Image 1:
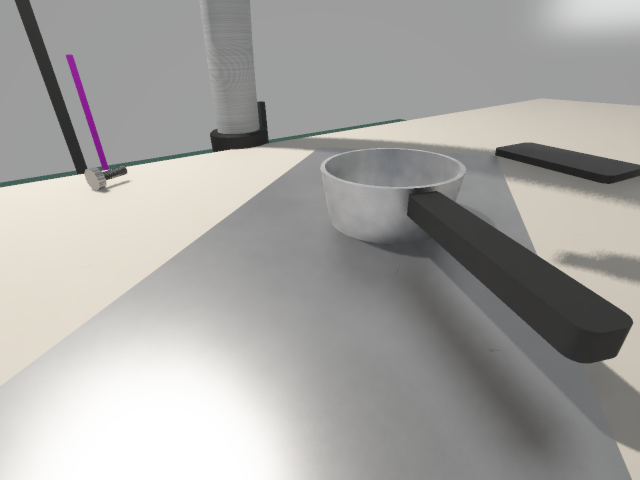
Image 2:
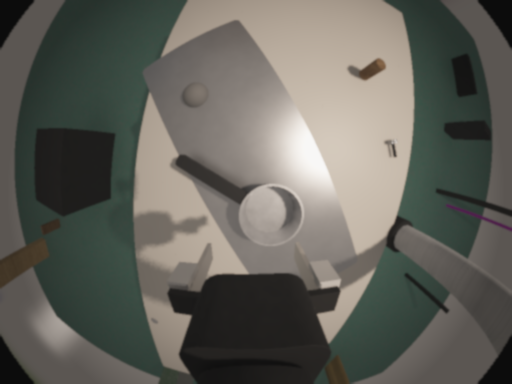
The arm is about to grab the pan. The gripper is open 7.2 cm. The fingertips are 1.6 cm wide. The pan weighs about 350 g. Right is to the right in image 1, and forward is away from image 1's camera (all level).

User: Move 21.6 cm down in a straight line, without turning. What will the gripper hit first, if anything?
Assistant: The pan
